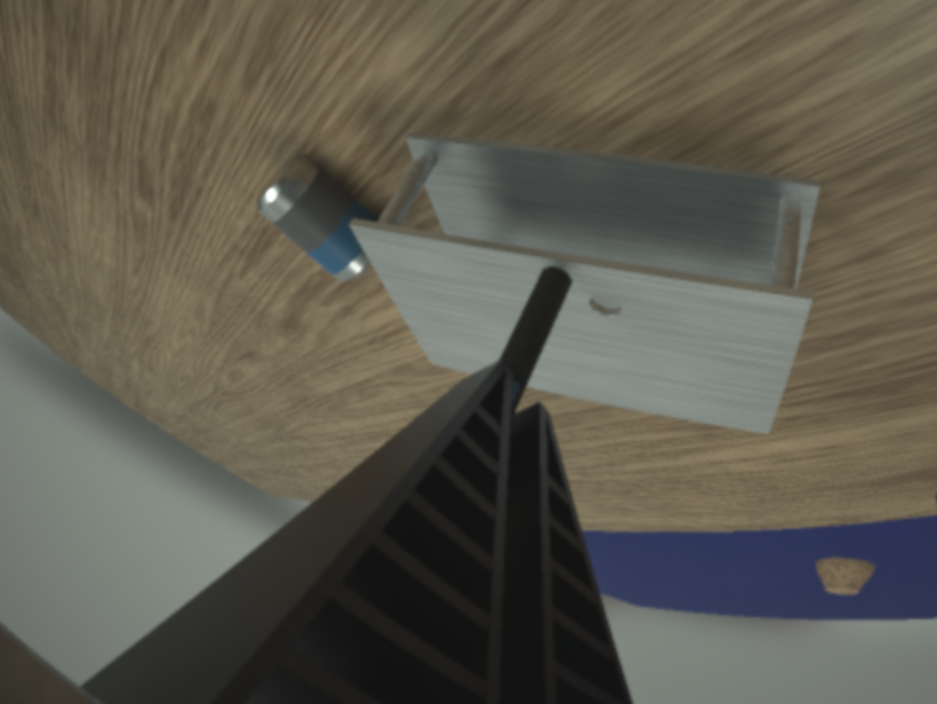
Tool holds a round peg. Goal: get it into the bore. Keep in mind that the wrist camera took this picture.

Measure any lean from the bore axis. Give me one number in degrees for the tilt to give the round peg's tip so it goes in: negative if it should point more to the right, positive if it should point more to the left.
+3°
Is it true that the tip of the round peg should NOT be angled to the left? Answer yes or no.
no
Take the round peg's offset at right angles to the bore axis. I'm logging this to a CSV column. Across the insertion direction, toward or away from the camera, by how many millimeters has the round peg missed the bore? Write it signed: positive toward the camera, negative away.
8.5
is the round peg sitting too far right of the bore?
no
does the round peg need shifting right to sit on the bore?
yes
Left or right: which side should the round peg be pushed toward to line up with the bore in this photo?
right
